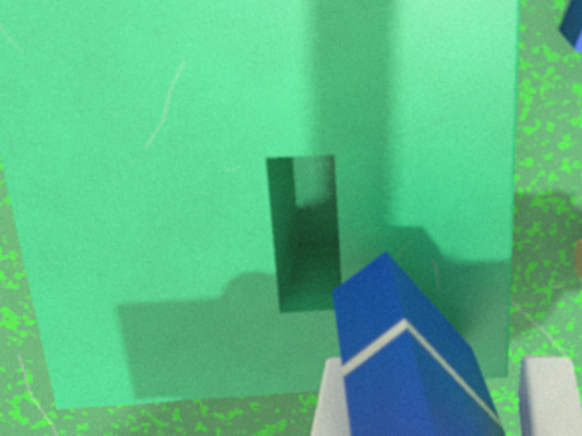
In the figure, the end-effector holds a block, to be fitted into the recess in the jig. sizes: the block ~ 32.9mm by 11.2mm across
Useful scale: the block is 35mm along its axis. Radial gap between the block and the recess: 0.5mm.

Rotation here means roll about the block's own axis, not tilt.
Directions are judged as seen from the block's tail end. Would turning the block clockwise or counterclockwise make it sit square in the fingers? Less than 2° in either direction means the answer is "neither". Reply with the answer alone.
clockwise
